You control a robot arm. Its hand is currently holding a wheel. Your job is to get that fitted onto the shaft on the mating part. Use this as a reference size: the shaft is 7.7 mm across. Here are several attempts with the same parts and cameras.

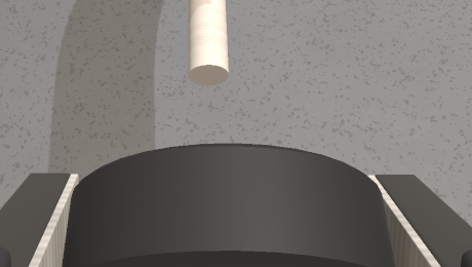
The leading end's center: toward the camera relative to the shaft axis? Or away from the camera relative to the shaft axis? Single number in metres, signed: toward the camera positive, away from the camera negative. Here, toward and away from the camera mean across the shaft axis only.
-0.0035

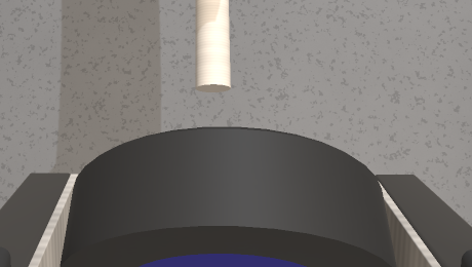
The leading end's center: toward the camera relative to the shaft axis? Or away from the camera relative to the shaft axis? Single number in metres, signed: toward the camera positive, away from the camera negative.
0.0209

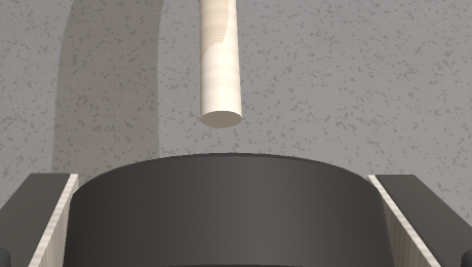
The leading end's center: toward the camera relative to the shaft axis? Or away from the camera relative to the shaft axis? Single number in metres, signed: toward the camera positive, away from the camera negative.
0.0000

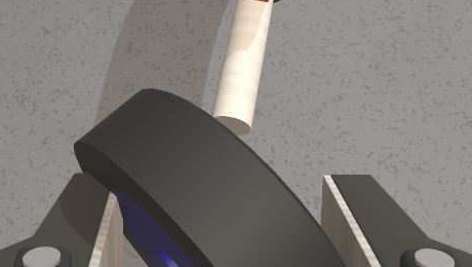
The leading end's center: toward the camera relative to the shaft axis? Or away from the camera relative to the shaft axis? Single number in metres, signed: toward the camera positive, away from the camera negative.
0.0002

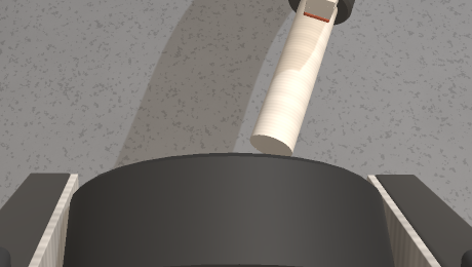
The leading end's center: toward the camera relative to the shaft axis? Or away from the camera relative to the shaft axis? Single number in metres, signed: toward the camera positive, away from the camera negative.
-0.0035

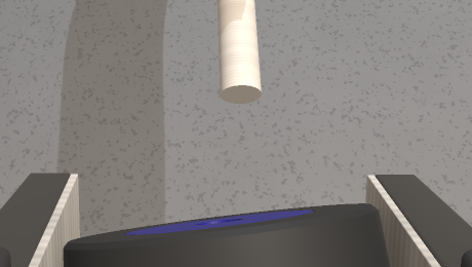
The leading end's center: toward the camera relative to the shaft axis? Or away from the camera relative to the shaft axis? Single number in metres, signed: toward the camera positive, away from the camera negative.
-0.0014

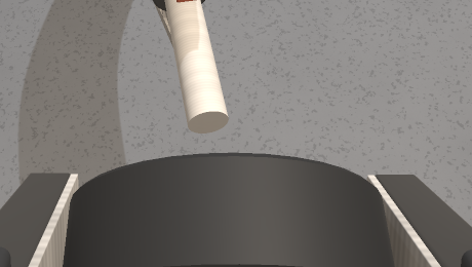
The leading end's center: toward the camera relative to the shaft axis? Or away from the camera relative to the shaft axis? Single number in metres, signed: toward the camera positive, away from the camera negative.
-0.0013

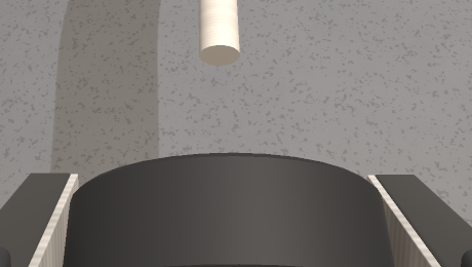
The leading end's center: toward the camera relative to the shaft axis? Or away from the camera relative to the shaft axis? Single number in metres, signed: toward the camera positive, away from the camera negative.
-0.0045
